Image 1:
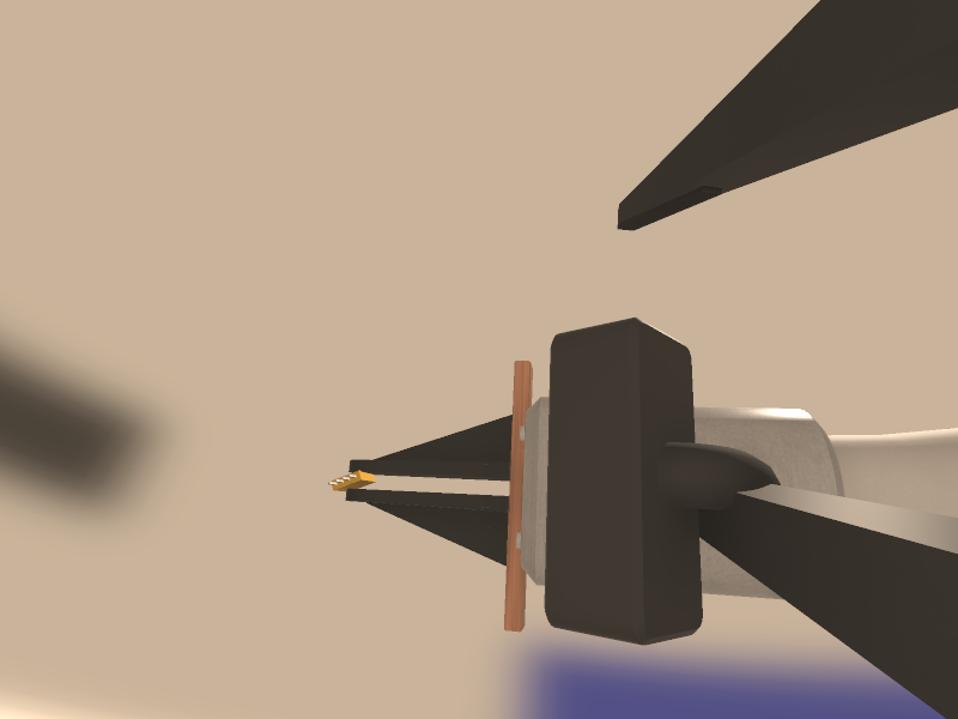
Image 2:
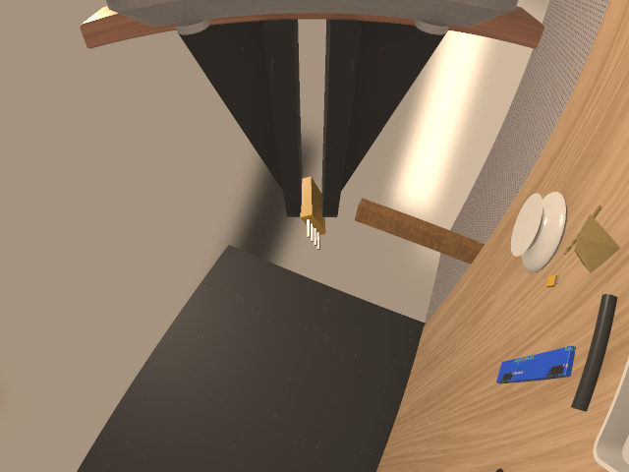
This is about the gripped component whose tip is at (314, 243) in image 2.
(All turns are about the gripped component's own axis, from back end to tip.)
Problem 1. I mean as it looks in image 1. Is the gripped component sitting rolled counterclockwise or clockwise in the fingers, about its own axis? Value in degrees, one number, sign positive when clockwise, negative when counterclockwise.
-22
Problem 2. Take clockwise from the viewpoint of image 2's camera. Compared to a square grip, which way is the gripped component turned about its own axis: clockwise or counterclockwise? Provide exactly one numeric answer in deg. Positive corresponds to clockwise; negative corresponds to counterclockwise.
-22
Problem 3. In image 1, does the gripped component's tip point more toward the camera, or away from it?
toward
